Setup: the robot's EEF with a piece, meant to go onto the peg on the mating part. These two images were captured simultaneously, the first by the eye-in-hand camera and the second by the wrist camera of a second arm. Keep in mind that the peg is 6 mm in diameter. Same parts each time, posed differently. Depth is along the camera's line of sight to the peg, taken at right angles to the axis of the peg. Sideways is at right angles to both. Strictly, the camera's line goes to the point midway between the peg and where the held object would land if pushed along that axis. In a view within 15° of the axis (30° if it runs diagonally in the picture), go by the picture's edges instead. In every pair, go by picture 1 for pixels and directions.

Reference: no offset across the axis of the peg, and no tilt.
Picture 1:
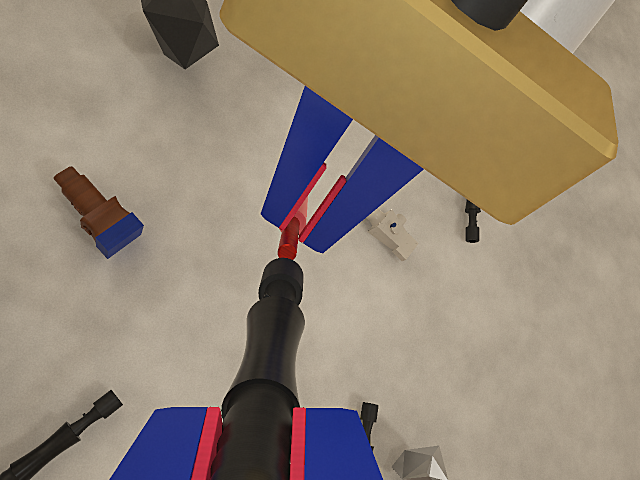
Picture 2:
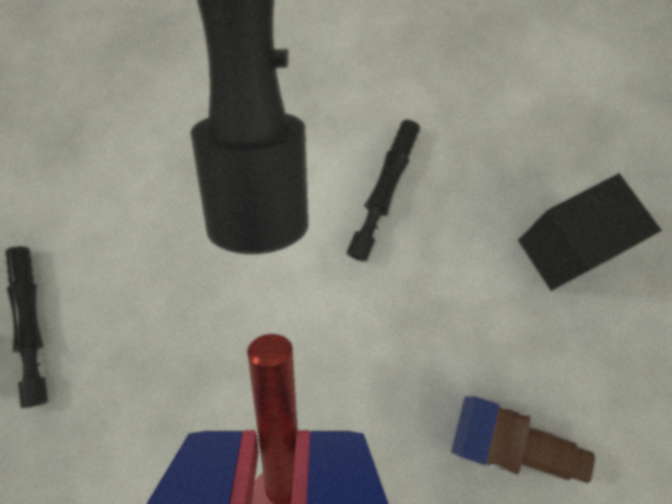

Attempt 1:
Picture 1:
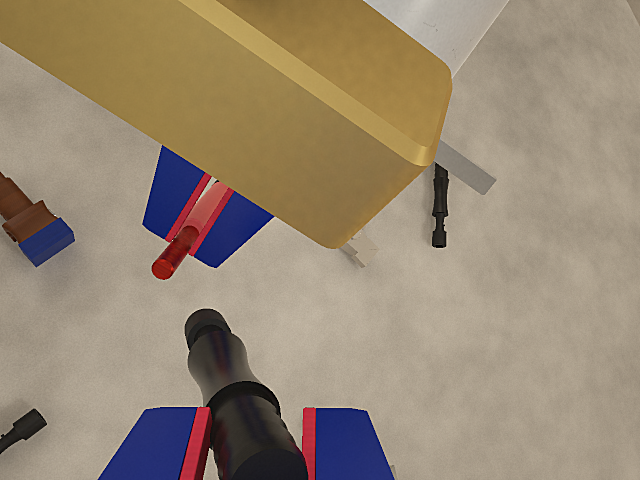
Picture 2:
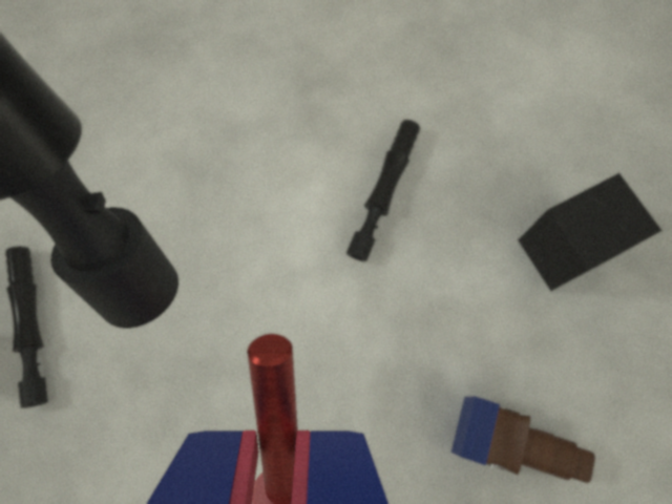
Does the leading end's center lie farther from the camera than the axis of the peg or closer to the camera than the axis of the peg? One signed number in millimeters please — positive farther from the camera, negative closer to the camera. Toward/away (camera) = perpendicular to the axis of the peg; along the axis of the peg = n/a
7
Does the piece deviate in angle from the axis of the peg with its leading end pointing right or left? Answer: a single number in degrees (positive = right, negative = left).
-9
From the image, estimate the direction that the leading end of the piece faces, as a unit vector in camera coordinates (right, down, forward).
[-0.32, -0.09, 0.94]
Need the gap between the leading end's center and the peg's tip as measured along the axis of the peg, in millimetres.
4 mm

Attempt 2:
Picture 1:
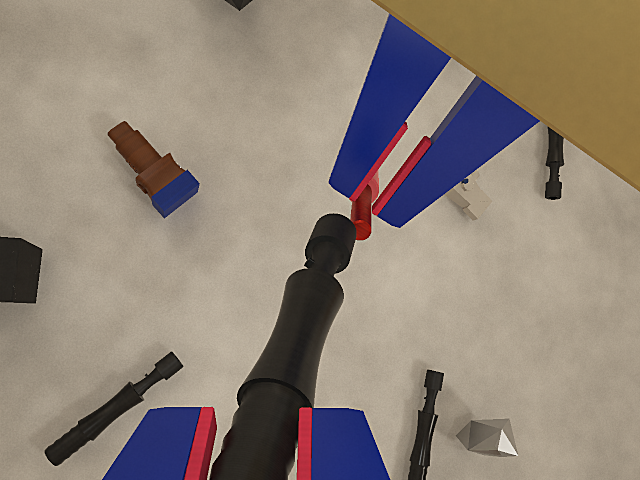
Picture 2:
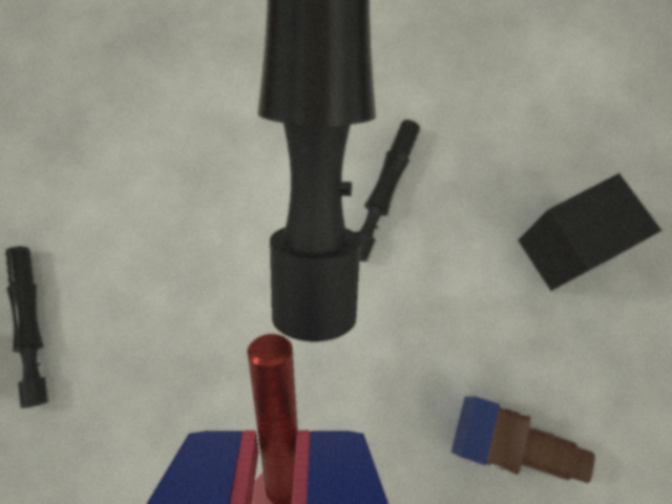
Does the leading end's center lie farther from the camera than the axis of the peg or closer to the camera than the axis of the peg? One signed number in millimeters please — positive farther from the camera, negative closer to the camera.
0
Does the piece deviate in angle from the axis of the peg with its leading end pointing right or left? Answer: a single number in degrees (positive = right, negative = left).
6
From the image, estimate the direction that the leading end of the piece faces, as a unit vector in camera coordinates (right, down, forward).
[0.20, -0.52, 0.83]
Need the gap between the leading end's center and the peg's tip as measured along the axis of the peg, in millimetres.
2 mm

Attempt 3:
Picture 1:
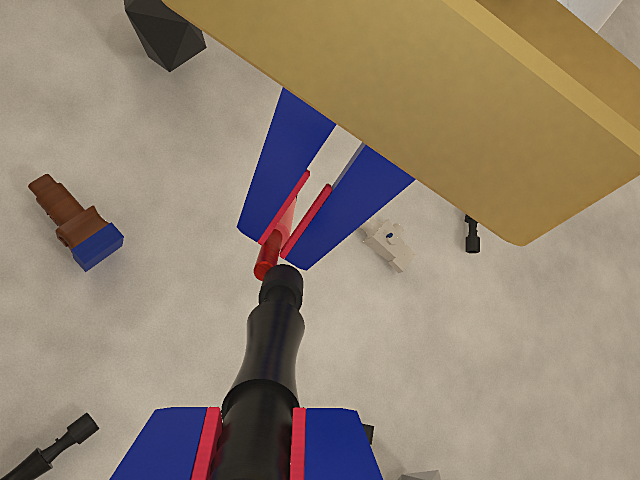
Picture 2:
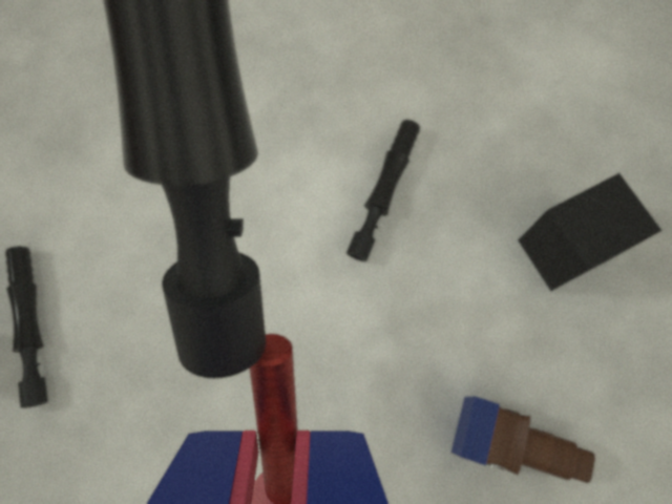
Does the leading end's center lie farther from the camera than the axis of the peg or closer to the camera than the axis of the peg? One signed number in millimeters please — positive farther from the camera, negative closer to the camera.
2
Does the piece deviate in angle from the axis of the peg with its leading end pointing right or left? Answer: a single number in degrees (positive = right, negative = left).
0
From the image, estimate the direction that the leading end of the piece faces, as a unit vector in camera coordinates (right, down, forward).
[-0.01, -0.29, 0.96]
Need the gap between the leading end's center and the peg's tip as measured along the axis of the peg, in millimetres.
0 mm

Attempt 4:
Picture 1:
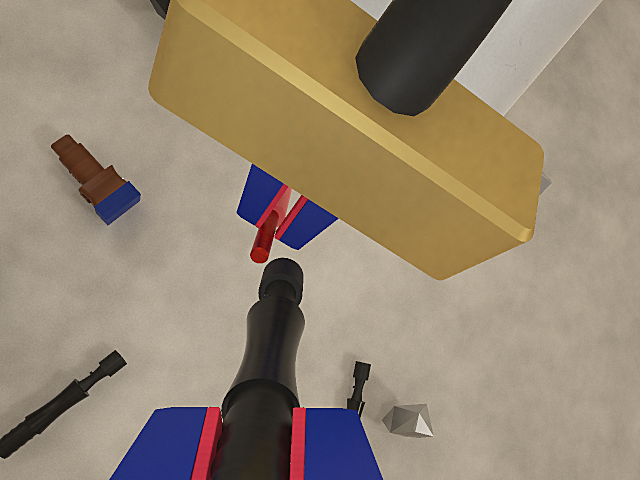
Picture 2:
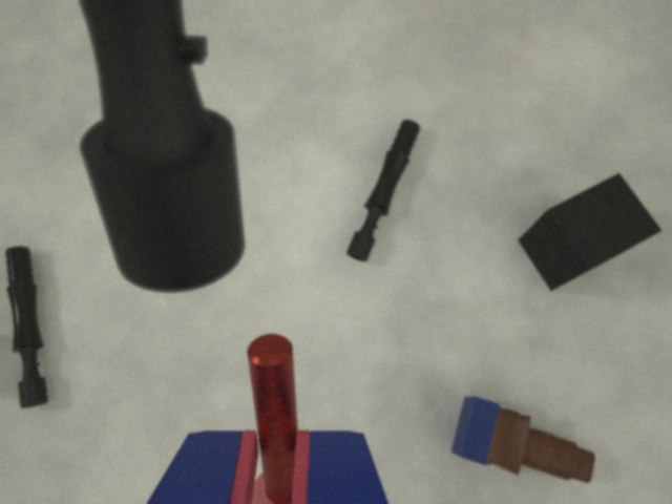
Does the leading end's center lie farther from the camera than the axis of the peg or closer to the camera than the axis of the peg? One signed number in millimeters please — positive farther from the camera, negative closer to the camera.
-8
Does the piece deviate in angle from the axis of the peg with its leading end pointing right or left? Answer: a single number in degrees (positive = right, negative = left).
0
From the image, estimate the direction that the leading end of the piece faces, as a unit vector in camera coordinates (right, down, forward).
[-0.01, -0.32, 0.95]
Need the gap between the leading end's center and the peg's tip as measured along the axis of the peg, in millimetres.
22 mm

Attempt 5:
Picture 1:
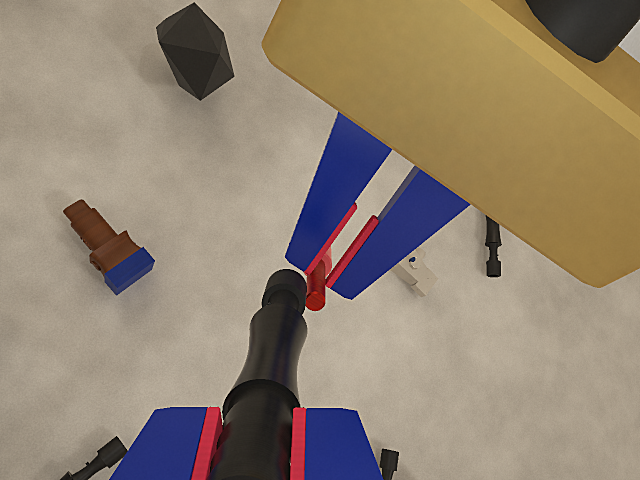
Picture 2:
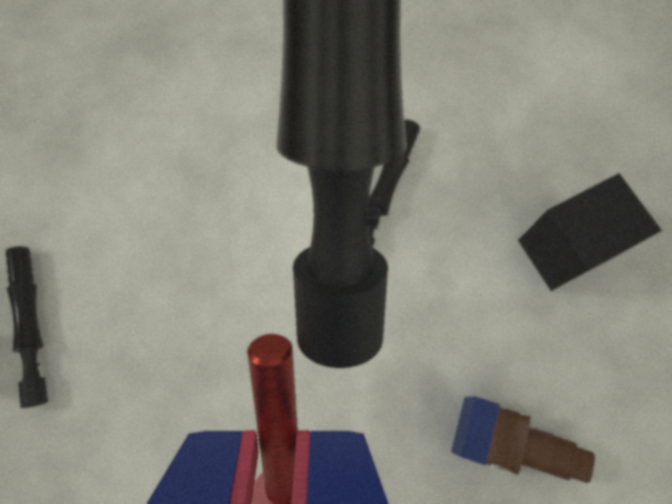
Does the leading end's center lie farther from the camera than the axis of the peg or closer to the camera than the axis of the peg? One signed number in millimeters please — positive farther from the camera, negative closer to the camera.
-4
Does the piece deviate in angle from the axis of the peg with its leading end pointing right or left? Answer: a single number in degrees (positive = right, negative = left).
0
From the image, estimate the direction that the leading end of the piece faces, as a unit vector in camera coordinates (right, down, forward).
[0.01, -0.27, 0.96]
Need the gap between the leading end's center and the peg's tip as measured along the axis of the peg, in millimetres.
1 mm
